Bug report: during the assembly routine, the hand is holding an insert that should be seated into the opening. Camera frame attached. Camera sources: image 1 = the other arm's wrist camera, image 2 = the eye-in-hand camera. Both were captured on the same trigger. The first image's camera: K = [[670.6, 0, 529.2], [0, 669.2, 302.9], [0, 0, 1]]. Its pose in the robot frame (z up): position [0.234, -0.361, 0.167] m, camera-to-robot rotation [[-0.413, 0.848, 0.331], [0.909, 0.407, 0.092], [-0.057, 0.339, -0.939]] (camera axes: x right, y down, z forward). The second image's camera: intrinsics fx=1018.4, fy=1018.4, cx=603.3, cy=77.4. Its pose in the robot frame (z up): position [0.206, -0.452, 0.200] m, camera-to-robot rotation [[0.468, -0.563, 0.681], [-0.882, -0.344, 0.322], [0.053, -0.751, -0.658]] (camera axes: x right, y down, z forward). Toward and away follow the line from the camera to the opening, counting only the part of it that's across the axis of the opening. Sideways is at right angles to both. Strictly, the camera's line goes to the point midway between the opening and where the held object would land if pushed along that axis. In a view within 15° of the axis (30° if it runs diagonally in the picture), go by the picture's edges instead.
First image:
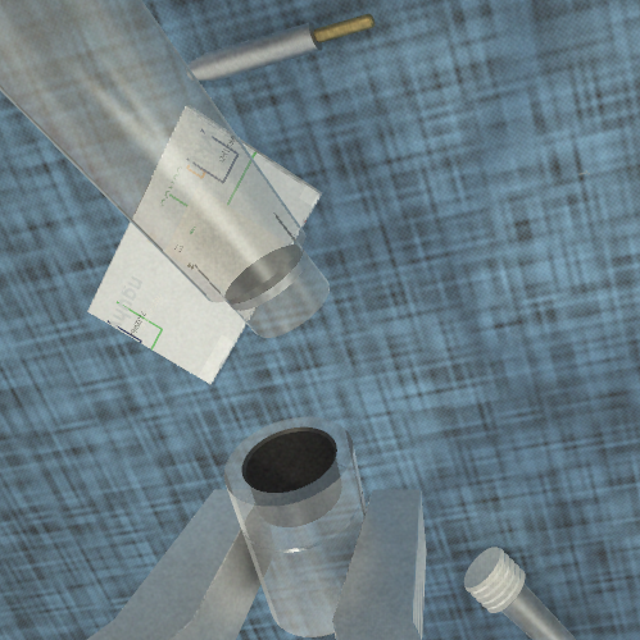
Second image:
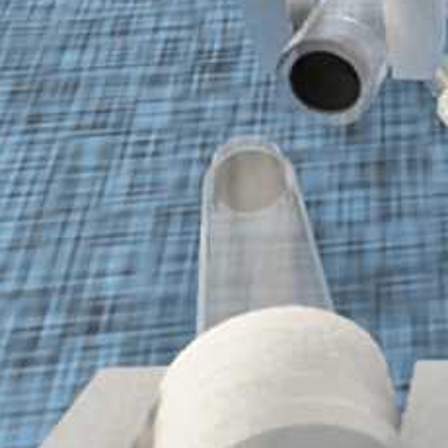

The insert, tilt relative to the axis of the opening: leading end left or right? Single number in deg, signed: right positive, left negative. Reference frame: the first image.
23
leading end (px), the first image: x=293, y=308
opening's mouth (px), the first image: x=290, y=458
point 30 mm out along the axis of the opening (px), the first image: x=223, y=217
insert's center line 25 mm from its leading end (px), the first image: x=102, y=80
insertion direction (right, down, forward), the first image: [0.01, 0.85, 0.53]
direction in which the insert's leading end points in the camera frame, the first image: [0.41, 0.73, 0.55]
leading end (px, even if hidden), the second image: x=247, y=163
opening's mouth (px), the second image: x=325, y=83
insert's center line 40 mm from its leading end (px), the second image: x=271, y=360
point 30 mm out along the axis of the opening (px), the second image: x=250, y=209
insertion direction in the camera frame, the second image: [0.05, -0.49, 0.87]
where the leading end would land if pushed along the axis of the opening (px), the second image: x=296, y=86
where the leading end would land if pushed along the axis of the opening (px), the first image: x=327, y=453
